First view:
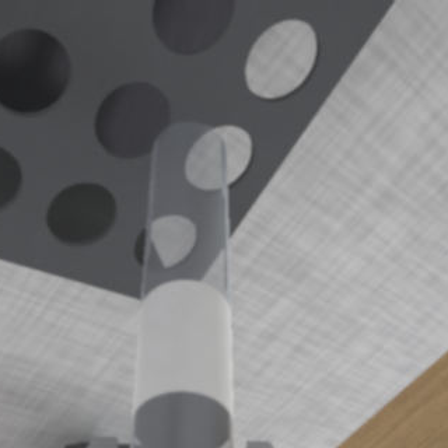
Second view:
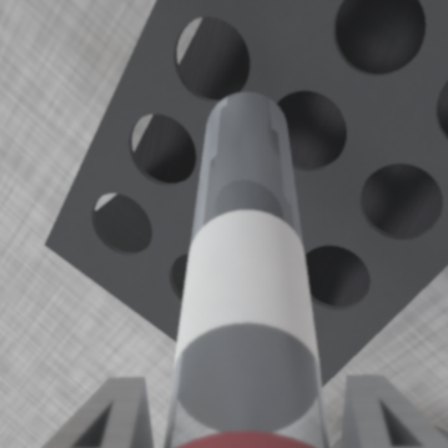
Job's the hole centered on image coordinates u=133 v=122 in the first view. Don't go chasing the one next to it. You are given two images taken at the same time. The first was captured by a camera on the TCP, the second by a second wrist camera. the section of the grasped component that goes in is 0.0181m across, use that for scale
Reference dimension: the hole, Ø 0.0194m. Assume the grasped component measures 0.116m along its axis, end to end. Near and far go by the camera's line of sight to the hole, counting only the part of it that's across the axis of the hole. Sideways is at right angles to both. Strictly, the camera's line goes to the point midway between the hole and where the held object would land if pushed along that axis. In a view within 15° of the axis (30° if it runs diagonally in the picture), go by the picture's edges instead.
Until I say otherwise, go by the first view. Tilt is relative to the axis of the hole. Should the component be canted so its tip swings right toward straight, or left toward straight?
Left
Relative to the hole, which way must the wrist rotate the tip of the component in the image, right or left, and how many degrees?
Left, 16.8 degrees
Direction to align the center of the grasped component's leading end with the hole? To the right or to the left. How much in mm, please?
Left, 8.0 mm
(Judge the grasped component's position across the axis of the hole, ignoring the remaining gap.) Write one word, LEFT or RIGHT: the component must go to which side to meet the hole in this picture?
LEFT
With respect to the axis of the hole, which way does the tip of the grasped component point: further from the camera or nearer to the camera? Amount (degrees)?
Further, 10.5°
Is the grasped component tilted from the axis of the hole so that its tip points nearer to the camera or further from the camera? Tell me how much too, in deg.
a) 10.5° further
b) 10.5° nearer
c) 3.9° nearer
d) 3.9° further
a
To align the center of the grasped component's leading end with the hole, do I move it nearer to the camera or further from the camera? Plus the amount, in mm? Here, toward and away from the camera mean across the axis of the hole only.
Nearer, 7.6 mm
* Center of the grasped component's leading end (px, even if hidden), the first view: x=189, y=154
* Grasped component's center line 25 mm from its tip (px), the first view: x=188, y=217
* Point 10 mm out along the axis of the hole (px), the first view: x=145, y=144
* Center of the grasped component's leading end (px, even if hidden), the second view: x=246, y=130
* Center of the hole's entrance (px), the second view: x=306, y=132
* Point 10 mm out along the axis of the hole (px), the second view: x=294, y=146
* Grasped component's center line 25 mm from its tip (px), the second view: x=246, y=176
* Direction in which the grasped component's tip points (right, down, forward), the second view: [0.03, -0.57, 0.82]
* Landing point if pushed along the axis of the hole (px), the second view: x=263, y=114
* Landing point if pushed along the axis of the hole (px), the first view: x=174, y=127
